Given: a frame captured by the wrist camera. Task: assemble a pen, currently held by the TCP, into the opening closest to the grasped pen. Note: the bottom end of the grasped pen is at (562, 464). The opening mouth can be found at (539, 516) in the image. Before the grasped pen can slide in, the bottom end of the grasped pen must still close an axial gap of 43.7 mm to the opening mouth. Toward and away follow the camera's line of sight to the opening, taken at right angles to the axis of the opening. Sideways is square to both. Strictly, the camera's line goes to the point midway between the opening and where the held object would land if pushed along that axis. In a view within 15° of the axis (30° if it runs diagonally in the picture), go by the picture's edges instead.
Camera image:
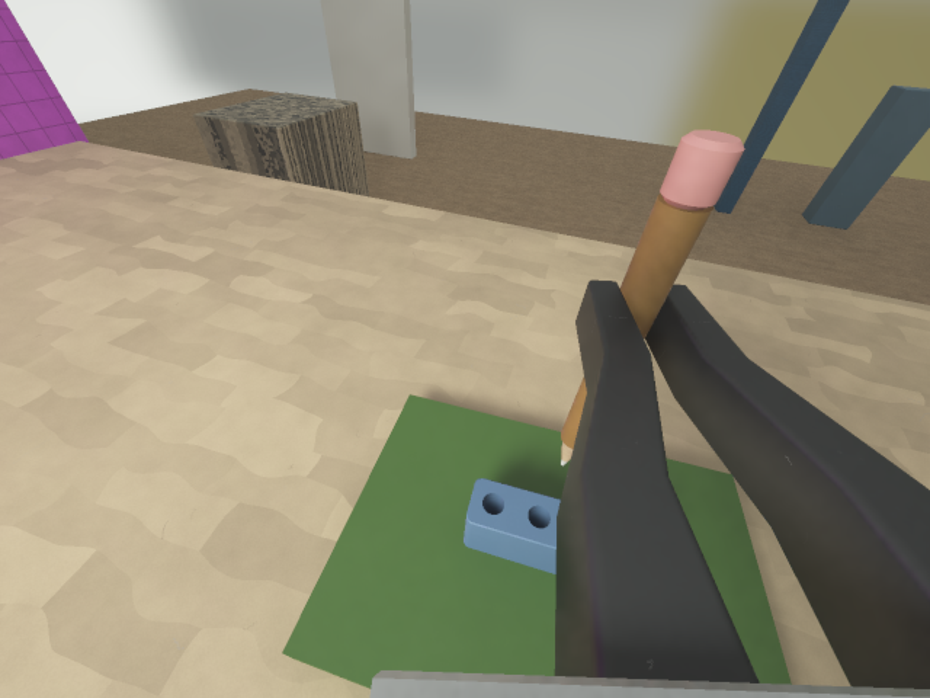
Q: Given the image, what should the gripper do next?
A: It's lined up and straight, so guide it straight in.
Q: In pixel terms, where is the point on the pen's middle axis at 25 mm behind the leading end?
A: (582, 422)
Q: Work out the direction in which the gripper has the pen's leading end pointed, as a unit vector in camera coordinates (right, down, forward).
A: [-0.05, 0.72, 0.70]
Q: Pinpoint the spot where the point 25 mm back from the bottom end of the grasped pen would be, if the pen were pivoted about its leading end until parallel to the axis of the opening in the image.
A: (581, 421)
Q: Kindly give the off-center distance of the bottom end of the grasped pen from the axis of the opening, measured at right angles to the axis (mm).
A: 0
